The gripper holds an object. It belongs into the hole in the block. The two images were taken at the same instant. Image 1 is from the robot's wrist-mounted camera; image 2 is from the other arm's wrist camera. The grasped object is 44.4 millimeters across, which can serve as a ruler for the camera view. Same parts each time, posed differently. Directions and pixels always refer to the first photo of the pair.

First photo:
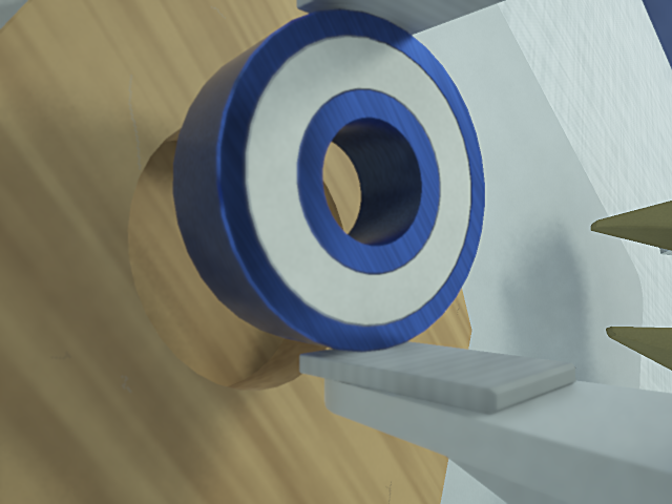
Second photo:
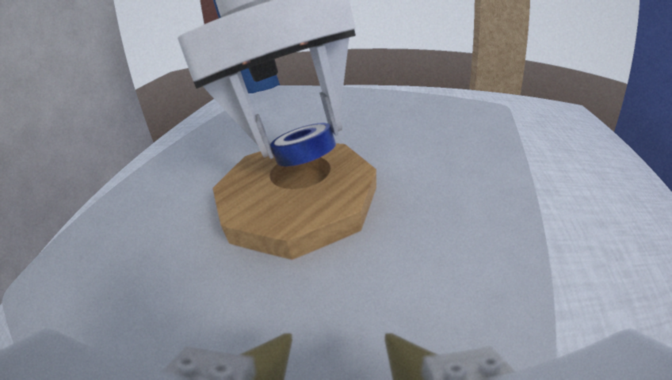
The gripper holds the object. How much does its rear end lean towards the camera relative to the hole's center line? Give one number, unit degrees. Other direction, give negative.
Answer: 14

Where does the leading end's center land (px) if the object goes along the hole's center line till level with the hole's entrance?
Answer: (256, 211)

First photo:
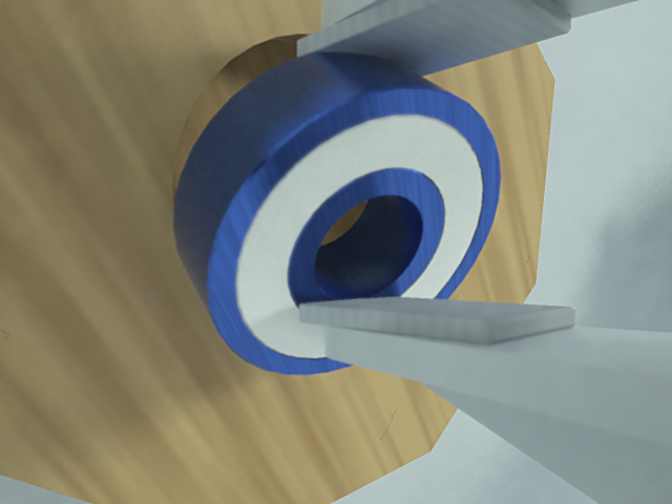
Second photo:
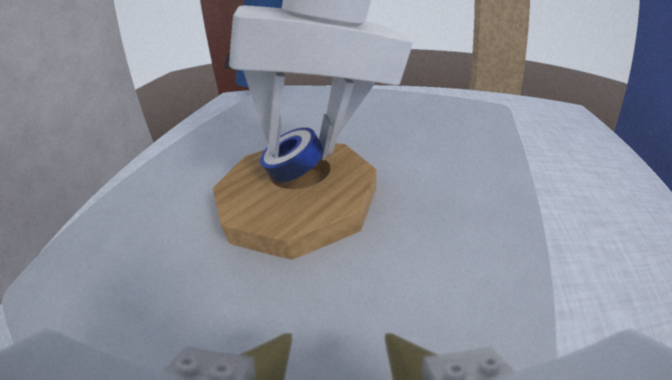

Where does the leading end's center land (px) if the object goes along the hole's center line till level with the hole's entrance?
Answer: (296, 192)

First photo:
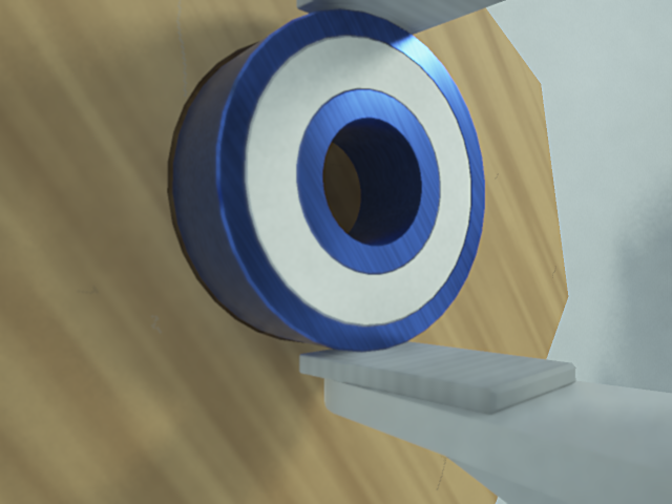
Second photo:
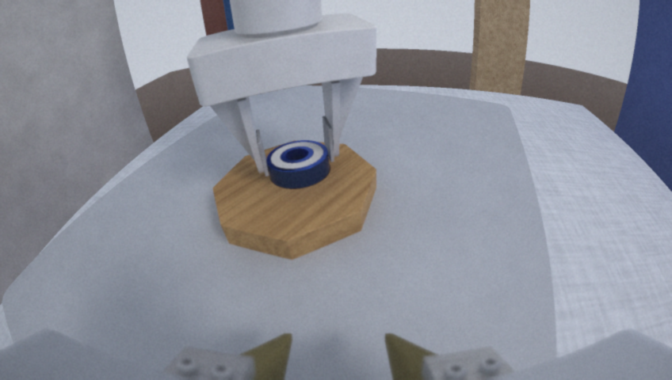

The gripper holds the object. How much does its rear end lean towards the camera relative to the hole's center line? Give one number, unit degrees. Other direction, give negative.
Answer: 0

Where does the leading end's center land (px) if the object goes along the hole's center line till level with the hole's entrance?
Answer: (316, 192)

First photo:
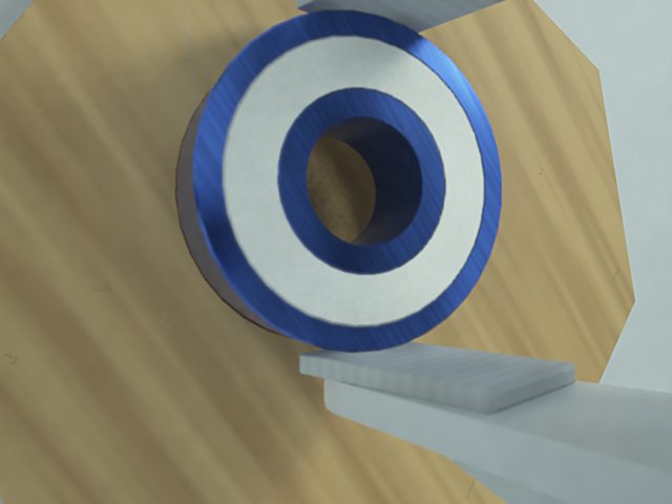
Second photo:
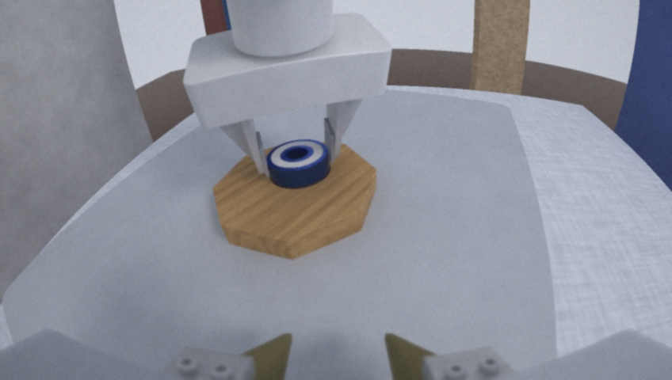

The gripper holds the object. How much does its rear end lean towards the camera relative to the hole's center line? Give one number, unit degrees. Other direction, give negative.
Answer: 0

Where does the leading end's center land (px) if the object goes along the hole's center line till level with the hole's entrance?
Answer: (324, 193)

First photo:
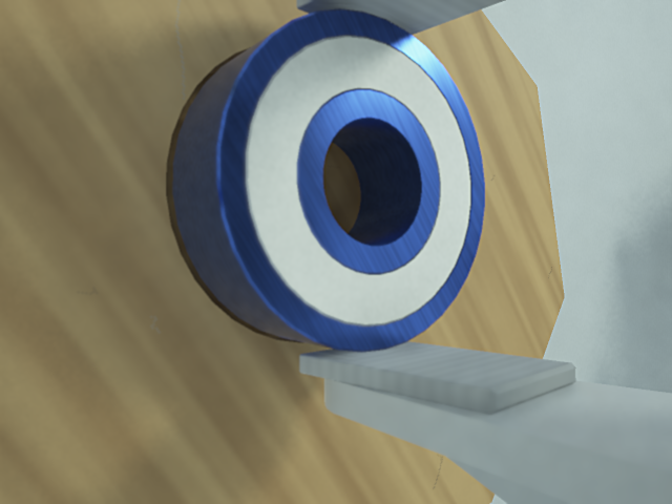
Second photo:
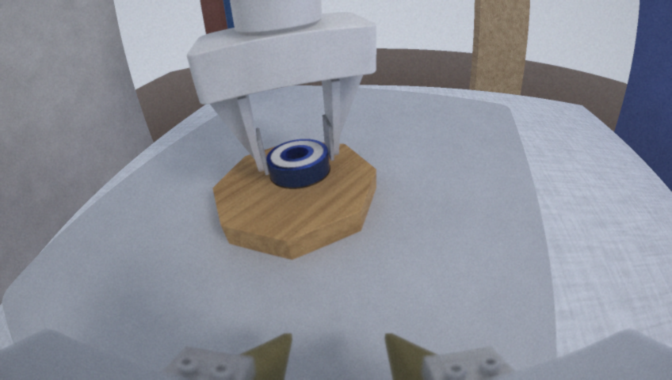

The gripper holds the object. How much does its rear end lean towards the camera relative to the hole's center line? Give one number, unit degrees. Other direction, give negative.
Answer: 0

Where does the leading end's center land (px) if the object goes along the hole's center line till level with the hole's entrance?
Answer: (312, 193)

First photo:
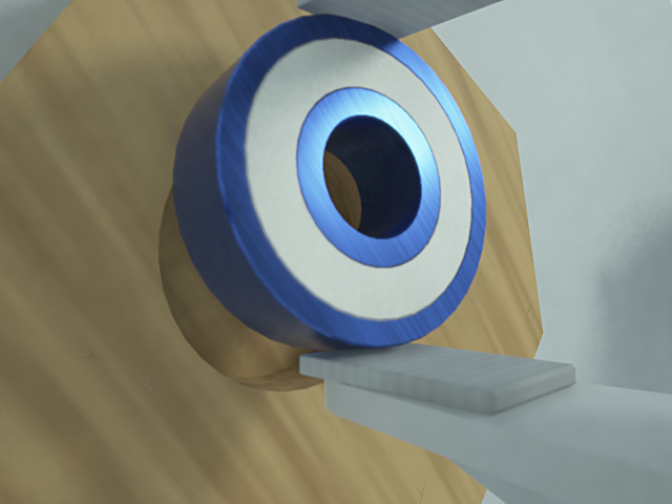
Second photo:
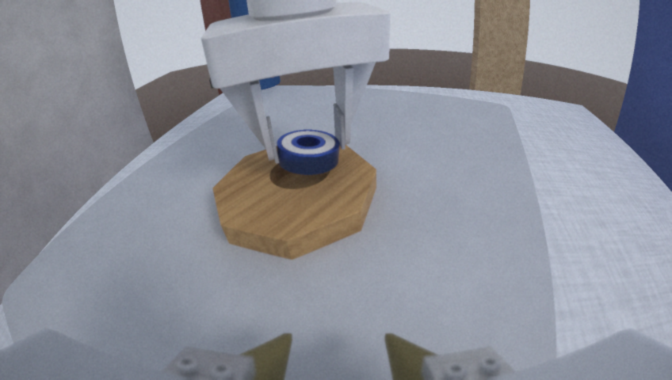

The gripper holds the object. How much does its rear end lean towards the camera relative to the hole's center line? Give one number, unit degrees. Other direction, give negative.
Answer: -1

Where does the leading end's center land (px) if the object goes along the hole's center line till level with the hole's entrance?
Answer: (290, 204)
